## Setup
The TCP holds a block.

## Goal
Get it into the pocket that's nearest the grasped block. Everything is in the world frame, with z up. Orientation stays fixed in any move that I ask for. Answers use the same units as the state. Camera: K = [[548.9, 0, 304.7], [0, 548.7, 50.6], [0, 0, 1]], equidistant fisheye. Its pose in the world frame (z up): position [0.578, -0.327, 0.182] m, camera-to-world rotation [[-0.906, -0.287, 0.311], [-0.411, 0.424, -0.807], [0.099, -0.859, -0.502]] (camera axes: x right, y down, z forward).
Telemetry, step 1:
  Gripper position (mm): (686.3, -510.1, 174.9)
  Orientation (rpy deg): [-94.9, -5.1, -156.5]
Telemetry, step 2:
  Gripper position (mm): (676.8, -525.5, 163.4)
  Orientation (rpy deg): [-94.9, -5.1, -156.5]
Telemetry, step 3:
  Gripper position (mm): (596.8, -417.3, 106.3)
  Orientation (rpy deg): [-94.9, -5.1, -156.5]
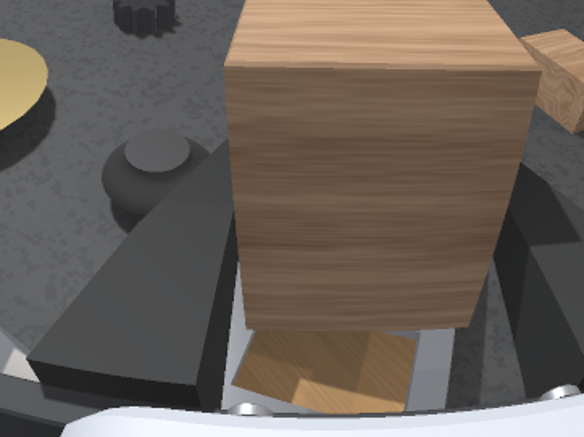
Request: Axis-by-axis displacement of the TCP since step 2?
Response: (-80.0, 108.2, -57.1)

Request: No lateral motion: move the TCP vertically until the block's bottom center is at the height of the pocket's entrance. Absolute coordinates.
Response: (596.8, -417.3, 65.4)
